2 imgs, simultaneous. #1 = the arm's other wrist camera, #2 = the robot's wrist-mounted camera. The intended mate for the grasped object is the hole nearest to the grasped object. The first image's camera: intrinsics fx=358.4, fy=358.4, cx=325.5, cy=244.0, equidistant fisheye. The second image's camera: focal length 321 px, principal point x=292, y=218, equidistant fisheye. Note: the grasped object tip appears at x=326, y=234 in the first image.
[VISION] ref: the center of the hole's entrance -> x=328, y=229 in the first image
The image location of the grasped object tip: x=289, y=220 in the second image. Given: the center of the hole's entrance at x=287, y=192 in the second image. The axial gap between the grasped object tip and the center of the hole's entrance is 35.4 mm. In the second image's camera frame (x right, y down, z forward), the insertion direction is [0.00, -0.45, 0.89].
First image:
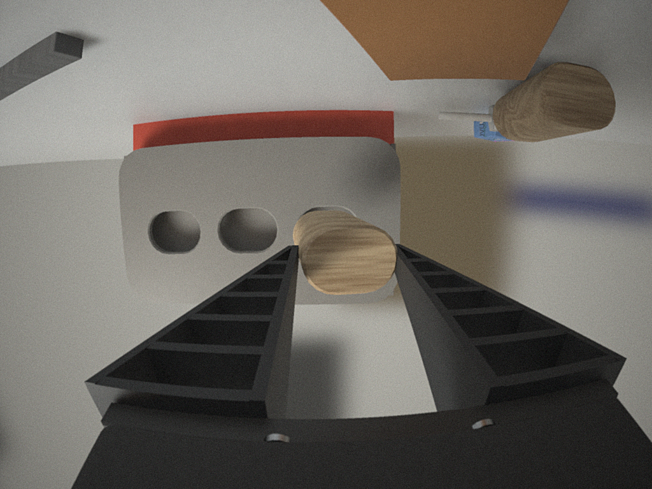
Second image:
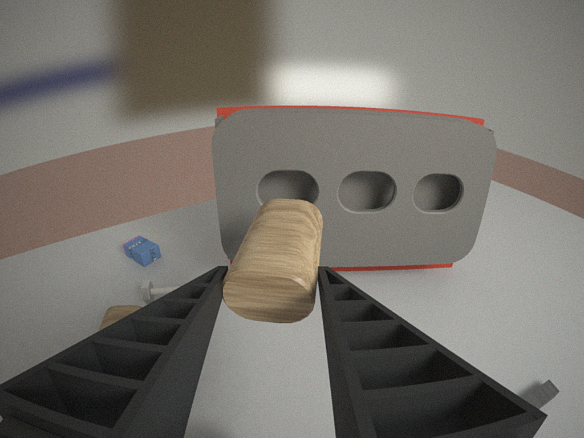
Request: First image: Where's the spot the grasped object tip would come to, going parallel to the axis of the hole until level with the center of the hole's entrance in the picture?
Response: x=325, y=225
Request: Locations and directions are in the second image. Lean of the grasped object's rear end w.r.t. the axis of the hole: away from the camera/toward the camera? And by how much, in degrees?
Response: 0 deg
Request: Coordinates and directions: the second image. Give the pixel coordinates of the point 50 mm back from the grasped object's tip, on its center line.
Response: x=273, y=274
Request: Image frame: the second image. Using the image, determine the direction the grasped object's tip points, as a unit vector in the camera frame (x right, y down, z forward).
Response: [0.13, -0.45, 0.88]
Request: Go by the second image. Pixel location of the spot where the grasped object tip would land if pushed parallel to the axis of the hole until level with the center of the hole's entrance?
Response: x=289, y=195
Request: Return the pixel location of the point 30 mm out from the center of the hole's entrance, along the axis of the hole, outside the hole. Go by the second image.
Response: x=286, y=212
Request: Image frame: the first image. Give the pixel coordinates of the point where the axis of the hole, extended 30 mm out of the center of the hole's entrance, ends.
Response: x=329, y=236
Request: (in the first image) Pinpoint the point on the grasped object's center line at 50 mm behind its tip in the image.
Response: x=343, y=252
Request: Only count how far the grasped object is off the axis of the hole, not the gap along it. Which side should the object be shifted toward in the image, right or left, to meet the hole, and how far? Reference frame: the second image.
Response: Left, 1.7 mm
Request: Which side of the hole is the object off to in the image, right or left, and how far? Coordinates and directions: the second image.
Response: Right, 1.7 mm
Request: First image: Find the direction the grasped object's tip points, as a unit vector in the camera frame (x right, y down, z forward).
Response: [-0.14, -0.18, 0.97]
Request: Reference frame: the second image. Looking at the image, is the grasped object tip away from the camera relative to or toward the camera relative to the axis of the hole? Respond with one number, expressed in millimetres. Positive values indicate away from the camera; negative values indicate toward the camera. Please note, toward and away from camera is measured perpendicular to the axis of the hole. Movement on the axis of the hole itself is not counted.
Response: 2.1
